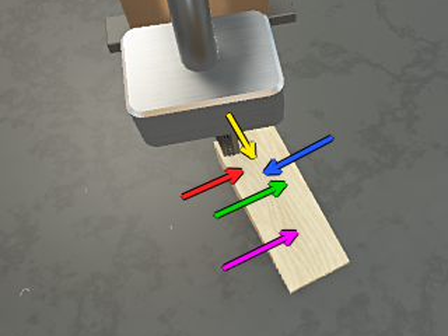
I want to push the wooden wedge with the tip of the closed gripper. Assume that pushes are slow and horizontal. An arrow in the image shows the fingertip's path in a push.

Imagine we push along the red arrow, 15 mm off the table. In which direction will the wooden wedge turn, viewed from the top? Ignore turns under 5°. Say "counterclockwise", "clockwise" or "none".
clockwise

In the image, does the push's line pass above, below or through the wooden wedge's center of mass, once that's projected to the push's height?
Above it

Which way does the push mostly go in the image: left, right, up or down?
right
